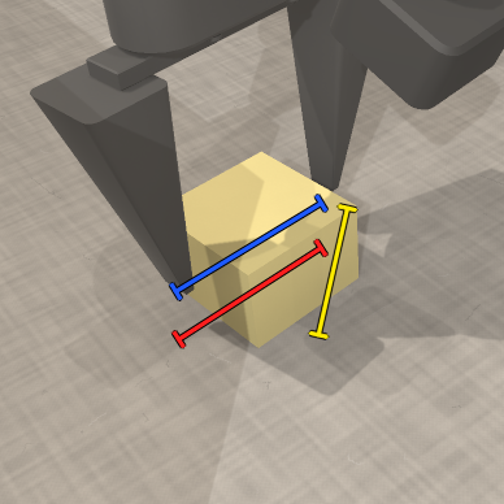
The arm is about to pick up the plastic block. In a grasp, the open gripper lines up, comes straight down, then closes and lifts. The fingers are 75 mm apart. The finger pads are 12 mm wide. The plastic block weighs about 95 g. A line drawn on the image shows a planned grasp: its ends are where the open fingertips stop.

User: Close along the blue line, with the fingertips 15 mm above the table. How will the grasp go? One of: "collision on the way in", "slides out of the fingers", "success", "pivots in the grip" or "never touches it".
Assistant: success
